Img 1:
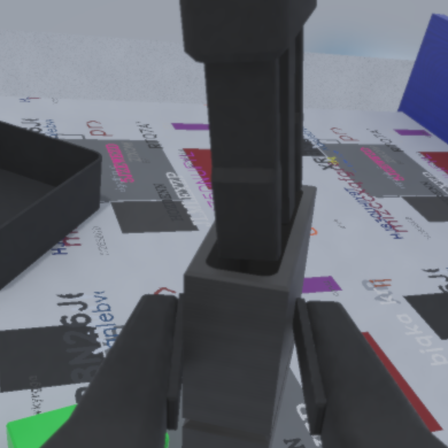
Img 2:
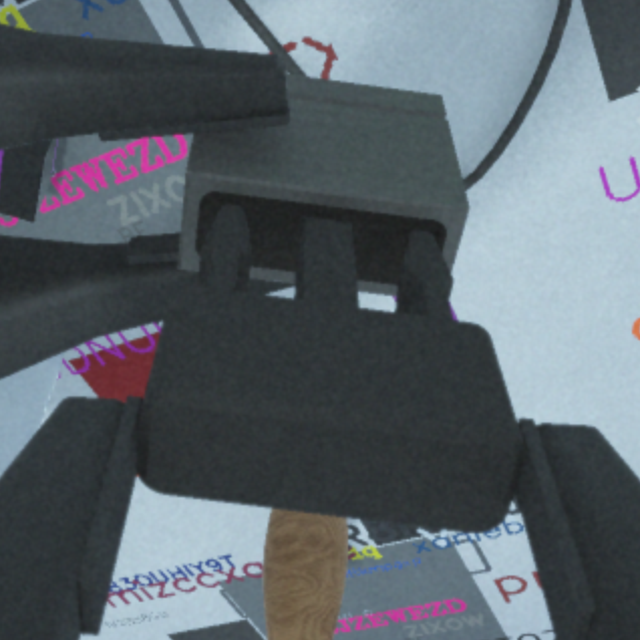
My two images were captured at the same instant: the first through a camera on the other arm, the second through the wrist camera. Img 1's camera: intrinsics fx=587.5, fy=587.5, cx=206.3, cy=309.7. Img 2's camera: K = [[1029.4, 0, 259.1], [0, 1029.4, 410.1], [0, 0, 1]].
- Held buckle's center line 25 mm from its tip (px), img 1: (259, 18)
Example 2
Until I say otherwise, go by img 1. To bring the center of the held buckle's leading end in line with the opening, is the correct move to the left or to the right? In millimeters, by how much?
Left, 0.6 mm
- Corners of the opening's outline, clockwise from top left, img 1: (247, 181), (304, 188), (276, 278), (201, 266)
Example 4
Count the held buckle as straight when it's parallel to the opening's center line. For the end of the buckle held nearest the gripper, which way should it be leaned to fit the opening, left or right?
right
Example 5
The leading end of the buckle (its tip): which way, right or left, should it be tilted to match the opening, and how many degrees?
Left, 6°
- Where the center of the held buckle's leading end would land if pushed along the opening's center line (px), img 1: (264, 221)
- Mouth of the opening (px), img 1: (259, 222)
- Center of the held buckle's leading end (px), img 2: (322, 248)
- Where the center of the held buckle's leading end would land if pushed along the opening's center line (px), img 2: (322, 245)
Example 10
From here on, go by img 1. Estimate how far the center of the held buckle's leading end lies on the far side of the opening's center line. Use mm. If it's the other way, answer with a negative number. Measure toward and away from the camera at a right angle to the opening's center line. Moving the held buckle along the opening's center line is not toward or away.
0.4
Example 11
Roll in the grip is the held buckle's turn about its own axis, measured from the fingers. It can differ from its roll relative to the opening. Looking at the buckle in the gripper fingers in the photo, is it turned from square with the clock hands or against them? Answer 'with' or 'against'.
with
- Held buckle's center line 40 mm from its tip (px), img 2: (328, 448)
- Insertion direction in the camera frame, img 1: [-0.03, 0.82, 0.57]
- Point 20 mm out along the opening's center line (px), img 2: (321, 342)
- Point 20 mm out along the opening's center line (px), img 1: (273, 70)
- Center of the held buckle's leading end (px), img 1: (264, 217)
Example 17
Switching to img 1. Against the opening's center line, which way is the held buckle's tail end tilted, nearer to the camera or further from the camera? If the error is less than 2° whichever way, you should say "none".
none
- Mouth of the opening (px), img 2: (319, 241)
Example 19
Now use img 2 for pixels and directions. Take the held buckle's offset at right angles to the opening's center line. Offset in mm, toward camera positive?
-0.6 mm
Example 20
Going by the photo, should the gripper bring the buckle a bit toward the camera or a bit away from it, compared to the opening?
A bit toward the camera, 0.6 mm.
